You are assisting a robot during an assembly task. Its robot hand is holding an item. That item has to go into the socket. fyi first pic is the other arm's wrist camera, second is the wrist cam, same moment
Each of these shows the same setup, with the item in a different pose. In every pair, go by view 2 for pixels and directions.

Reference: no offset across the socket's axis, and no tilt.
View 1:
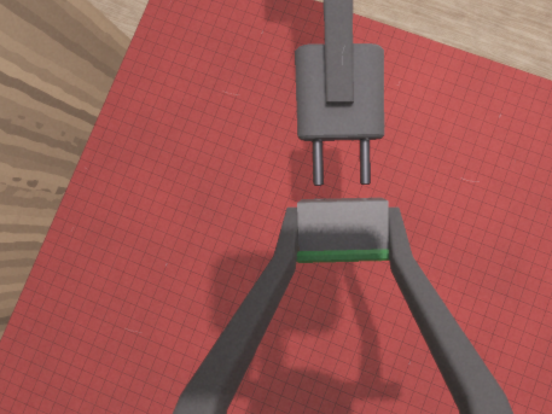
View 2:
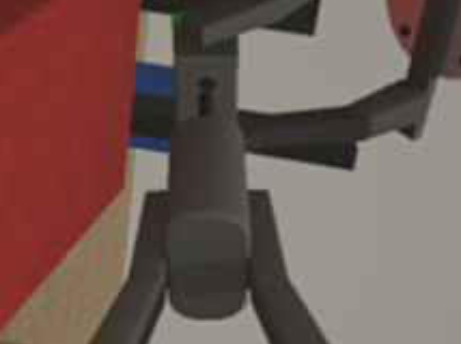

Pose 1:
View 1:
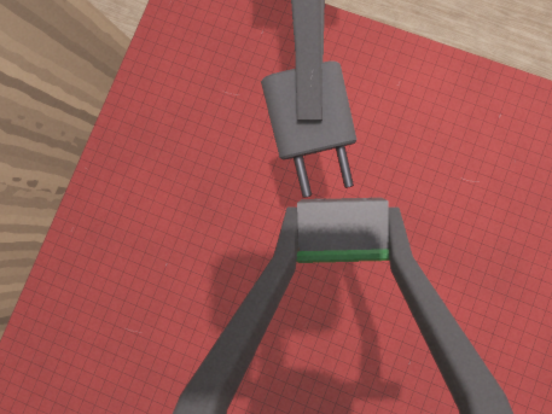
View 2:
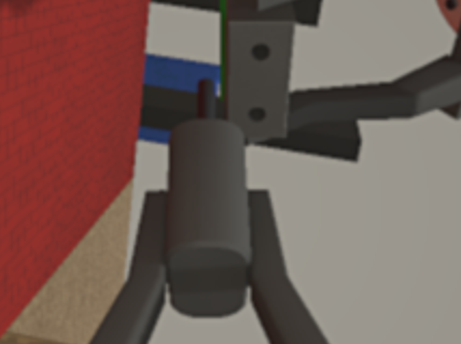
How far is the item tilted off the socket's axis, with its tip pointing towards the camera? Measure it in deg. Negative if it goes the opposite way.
+11.7
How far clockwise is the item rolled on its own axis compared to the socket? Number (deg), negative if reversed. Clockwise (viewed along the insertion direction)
0.0
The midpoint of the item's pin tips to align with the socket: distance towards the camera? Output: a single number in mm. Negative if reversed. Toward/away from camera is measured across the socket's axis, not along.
+4.8
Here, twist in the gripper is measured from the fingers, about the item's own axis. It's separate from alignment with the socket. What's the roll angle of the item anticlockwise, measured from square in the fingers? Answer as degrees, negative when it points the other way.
0.0
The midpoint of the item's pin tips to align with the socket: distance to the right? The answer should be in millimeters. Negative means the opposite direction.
+14.0
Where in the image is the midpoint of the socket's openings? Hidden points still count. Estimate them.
(258, 84)
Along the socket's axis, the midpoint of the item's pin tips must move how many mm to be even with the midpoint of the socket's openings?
2.4 mm
